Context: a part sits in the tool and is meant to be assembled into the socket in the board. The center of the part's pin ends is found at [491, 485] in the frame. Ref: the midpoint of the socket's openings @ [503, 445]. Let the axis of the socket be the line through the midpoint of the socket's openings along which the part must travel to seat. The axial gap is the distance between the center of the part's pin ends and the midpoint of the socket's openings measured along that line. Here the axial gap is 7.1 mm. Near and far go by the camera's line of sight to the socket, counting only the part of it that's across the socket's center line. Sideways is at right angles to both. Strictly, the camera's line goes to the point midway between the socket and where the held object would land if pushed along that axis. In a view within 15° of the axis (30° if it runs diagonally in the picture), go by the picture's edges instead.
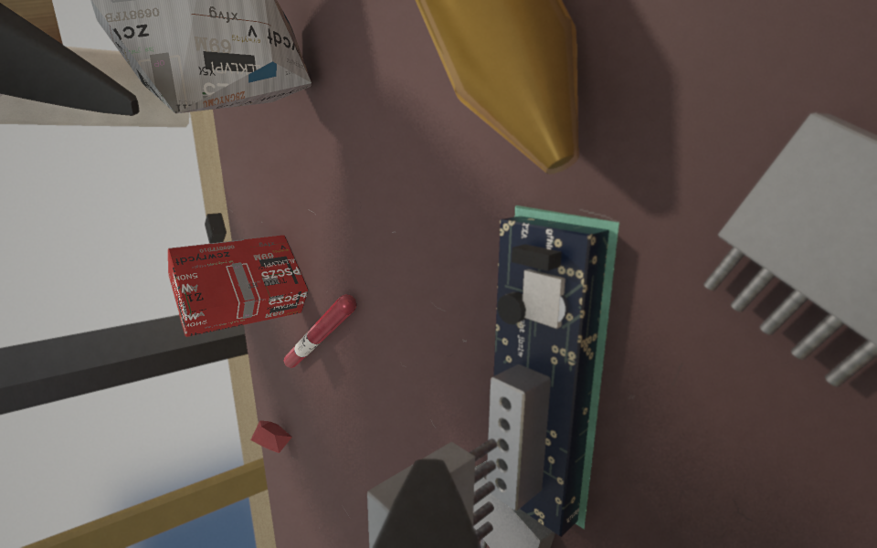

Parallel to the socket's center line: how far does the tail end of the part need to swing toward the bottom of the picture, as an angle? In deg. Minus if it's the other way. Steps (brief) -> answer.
Leading end at [491, 485]
10 mm back along its center line: [457, 510]
If it were straight, that would be at [457, 510]
The difference has a component of 0.0 px toward the bottom of the picture
At about 5.69 px/mm, that's 0.0 / 5.69 = 0.0 mm
Its tail end leans asin(0.0 / 10) = 0° that way
Answer: 0
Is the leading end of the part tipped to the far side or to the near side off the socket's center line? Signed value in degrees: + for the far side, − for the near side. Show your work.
If it were straight, the part would be seen about 53° from end-on
It's seen about 53° from end-on
Its tail end leans 53 - 53 = 0°
Answer: 0
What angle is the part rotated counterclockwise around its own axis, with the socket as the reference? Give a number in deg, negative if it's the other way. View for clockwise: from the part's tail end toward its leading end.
0
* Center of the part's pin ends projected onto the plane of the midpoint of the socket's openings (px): [513, 470]
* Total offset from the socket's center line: 5.4 mm
